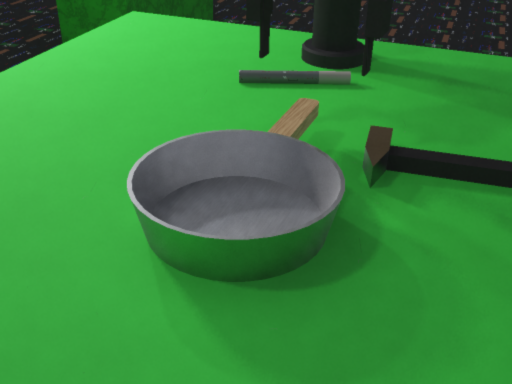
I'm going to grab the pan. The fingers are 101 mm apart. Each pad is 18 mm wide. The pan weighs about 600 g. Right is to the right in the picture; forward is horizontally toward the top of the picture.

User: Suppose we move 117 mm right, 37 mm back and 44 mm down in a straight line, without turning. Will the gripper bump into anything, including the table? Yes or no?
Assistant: No
